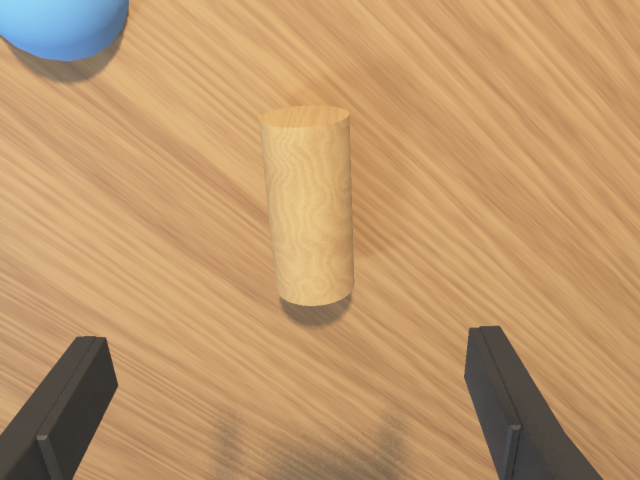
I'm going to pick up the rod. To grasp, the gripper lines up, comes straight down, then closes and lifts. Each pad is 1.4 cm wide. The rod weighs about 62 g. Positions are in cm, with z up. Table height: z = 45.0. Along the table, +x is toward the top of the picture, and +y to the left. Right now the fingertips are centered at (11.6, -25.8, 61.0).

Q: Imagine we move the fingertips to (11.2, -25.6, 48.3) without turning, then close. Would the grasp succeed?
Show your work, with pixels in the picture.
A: Open fingertips: (211, 180) and (390, 174)
Their height above the table: 3.3 cm
Way in: clear.
The fingers overlap it by 0.6 cm from their tips.
They meet a corner or a slope.
That's too steep for friction to hold.
Answer: No

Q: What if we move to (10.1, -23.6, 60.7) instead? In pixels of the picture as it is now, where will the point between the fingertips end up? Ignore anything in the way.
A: (198, 400)

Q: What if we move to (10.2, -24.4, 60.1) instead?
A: (236, 381)

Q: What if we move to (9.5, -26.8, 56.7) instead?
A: (331, 323)

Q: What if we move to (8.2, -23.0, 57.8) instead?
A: (204, 381)

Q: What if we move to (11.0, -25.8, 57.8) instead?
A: (295, 299)

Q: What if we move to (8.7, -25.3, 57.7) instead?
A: (281, 365)

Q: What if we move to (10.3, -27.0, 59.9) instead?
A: (340, 373)
